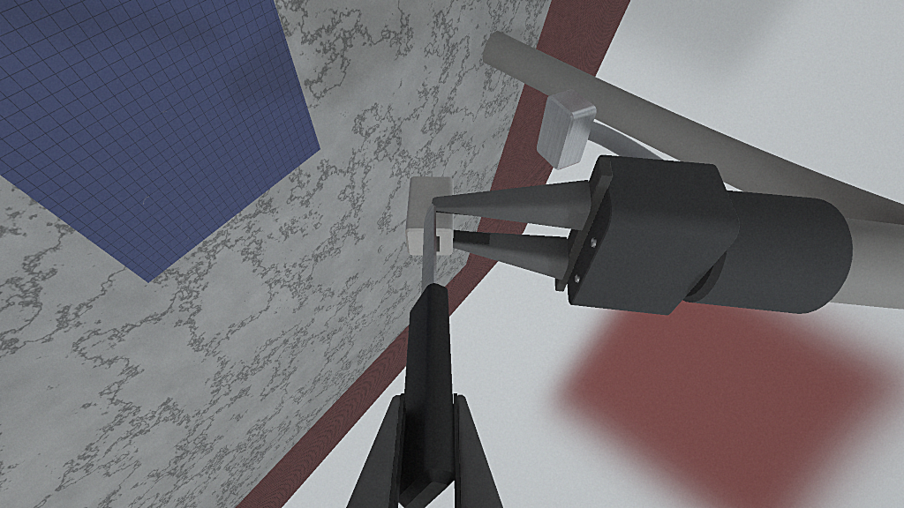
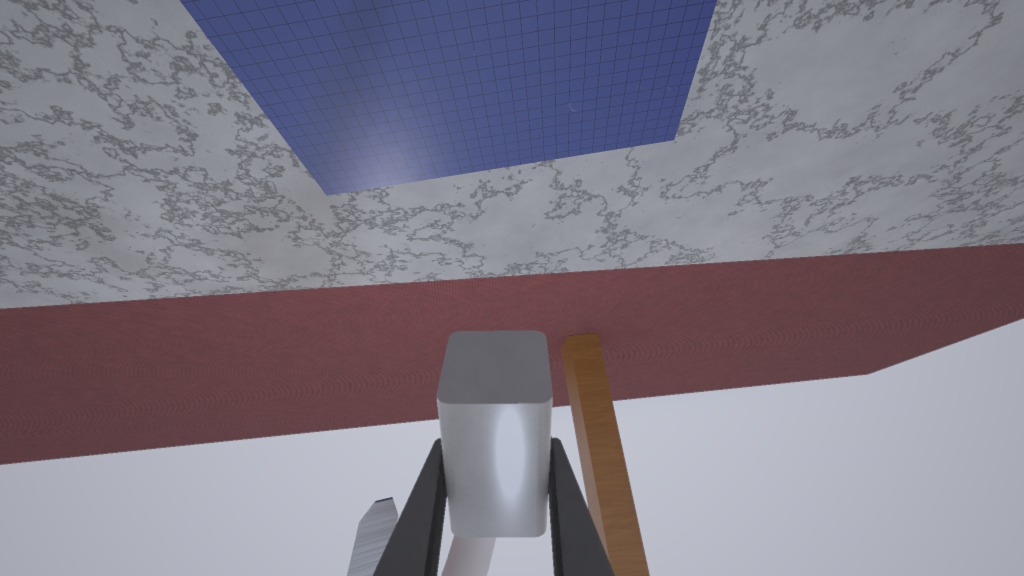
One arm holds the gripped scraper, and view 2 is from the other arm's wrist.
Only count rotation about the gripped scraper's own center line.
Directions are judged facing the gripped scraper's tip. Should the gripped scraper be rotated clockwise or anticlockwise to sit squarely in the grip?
clockwise
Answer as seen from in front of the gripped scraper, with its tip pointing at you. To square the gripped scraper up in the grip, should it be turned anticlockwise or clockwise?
clockwise
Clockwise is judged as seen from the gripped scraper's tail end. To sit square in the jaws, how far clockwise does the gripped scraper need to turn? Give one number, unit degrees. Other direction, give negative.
-29
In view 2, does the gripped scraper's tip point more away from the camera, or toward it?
toward
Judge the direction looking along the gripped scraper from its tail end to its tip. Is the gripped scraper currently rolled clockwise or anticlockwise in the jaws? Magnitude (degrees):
clockwise, 29°
